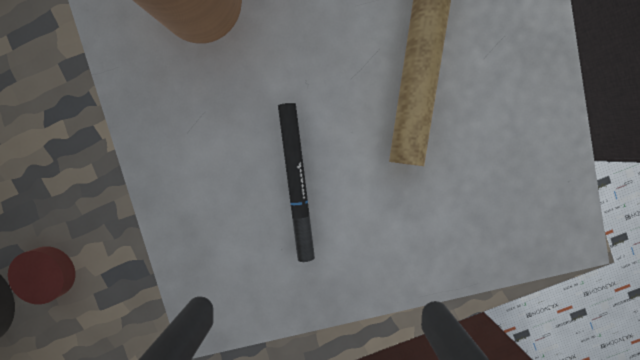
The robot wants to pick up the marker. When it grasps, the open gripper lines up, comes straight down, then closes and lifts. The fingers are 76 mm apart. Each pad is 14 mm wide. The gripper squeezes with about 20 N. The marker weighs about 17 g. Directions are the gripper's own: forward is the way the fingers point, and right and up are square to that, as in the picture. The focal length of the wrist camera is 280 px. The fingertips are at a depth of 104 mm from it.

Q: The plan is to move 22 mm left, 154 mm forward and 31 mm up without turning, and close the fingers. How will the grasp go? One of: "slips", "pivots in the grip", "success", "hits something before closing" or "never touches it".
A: success
